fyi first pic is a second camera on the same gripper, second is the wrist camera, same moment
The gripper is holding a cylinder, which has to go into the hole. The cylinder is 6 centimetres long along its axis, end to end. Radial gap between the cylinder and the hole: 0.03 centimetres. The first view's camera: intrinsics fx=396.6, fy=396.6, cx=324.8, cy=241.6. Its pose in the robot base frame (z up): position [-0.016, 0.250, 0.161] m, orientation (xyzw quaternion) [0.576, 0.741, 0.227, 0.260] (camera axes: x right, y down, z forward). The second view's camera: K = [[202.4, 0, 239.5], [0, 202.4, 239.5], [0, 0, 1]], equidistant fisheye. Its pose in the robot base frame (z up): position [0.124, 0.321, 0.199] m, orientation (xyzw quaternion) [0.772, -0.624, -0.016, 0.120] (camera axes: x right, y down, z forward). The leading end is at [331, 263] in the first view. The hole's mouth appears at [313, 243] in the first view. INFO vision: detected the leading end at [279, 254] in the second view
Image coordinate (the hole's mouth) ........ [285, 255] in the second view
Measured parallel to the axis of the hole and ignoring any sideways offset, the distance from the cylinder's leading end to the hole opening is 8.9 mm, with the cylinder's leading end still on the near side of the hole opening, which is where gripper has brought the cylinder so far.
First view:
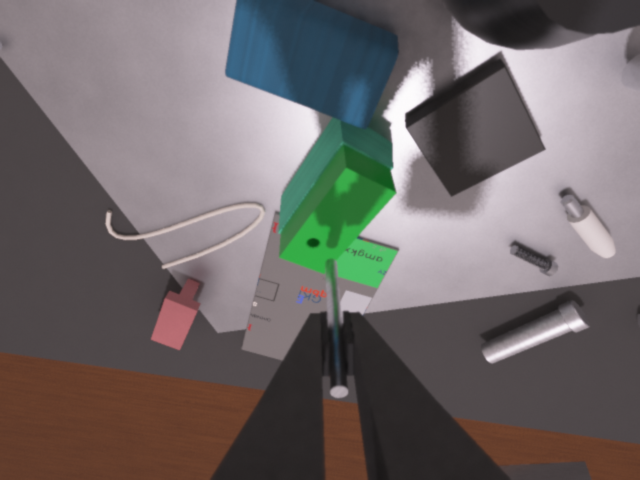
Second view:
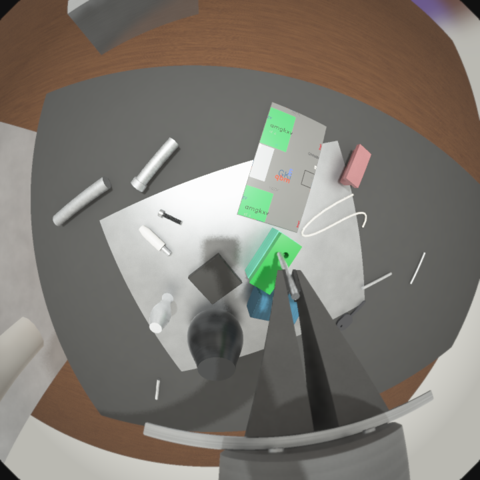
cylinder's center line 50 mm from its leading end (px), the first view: [337, 363]
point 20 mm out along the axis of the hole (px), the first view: [313, 281]
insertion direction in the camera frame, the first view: [-0.03, -0.71, 0.71]
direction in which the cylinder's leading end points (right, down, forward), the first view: [-0.03, -0.53, 0.85]
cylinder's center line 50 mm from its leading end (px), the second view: [292, 287]
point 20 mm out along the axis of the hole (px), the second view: [290, 260]
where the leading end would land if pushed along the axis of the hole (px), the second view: [278, 252]
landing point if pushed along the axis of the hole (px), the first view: [330, 247]

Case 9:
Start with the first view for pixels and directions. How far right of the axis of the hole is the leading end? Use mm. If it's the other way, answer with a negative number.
7

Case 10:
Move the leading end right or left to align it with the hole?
left

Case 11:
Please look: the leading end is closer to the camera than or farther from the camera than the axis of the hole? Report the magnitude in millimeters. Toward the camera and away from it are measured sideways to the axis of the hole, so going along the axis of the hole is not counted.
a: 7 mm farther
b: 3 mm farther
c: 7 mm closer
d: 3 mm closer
b

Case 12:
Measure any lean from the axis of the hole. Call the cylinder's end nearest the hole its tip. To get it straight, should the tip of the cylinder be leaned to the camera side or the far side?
Lean it 12.8° to the camera side.

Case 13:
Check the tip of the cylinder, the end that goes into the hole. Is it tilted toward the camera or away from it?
Away from it
